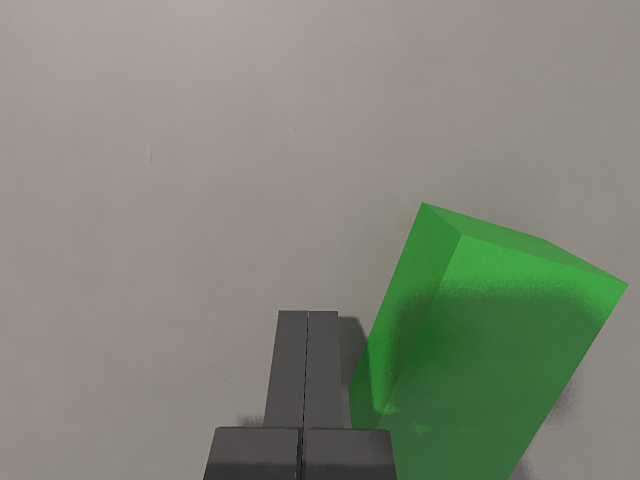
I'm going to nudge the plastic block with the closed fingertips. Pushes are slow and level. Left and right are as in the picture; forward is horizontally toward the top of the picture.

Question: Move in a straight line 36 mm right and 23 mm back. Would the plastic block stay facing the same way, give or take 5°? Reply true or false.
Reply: false
